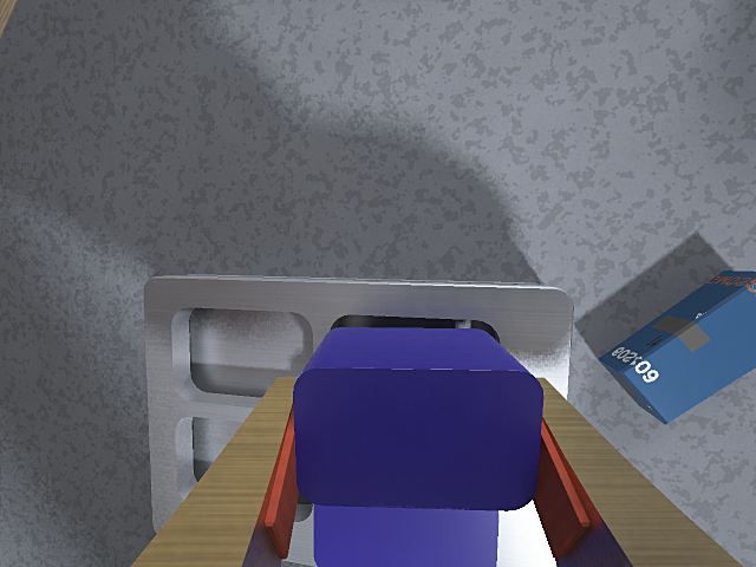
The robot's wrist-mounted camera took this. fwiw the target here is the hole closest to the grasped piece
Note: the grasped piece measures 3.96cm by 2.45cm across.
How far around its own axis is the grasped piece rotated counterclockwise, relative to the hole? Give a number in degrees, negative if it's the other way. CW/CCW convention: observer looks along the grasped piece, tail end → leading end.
0

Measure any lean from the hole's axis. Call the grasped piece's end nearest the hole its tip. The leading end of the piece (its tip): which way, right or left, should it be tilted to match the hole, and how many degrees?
Right, 9°

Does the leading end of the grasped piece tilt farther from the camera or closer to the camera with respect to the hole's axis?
Closer

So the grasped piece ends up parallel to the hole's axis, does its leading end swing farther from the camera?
Yes

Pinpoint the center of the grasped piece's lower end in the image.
(407, 378)

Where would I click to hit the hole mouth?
(410, 371)

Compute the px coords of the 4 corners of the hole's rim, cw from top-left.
(329, 313), (501, 321), (496, 432), (328, 415)

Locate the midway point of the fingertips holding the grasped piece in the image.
(409, 394)

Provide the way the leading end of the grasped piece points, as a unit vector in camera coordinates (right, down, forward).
[0.04, -0.15, 0.99]

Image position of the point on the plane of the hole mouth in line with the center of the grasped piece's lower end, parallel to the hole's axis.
(409, 371)
